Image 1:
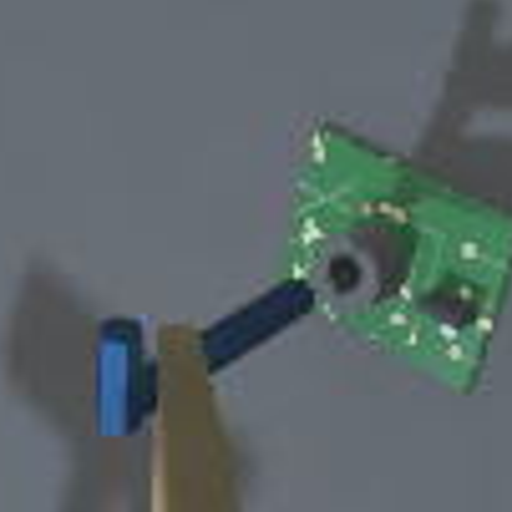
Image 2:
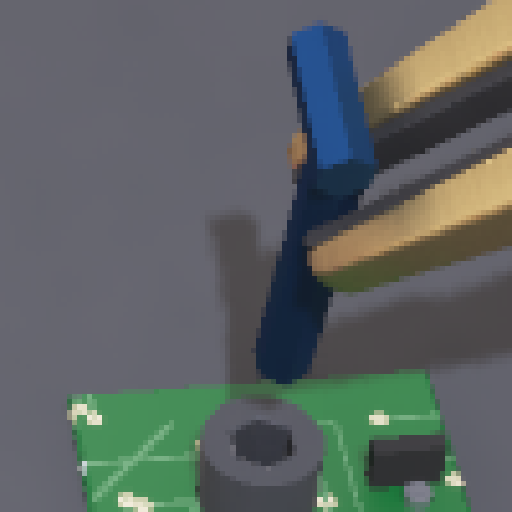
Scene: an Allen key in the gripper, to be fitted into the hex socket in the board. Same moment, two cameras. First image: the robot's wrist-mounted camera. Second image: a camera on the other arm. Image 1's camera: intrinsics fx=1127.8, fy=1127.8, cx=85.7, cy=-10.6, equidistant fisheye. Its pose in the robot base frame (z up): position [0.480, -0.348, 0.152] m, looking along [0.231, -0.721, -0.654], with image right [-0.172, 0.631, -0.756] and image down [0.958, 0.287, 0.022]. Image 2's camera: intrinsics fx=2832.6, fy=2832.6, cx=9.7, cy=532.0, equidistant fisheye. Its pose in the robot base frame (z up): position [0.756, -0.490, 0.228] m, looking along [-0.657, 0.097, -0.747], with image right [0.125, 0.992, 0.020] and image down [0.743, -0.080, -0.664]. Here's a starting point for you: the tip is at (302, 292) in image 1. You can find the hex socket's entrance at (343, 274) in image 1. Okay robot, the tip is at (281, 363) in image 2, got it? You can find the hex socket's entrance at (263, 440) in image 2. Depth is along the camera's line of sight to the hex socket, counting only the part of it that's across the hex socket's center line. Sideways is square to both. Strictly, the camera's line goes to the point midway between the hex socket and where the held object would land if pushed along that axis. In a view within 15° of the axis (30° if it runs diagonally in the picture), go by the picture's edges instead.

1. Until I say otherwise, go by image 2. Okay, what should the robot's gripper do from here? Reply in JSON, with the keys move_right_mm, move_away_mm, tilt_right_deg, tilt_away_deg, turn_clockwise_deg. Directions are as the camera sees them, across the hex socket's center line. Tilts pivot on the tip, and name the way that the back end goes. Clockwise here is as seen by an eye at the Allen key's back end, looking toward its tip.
{"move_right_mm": -0.9, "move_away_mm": -0.3, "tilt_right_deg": -5, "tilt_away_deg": 12, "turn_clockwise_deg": 0}

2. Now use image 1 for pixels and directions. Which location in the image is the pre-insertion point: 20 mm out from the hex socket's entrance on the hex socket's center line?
(261, 302)

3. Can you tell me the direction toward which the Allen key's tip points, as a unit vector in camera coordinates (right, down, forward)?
[0.76, -0.24, 0.60]

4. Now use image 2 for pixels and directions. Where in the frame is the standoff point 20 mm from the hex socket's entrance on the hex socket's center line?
(279, 304)

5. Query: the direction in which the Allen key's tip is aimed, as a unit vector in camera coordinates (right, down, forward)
[-0.07, 0.48, 0.87]

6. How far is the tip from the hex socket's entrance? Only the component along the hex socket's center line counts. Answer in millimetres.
11.5 mm

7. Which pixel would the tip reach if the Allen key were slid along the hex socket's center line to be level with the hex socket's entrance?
(271, 439)

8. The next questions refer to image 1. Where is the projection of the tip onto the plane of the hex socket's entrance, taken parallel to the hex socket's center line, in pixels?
(348, 276)

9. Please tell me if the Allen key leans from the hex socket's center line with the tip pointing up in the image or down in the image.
Up
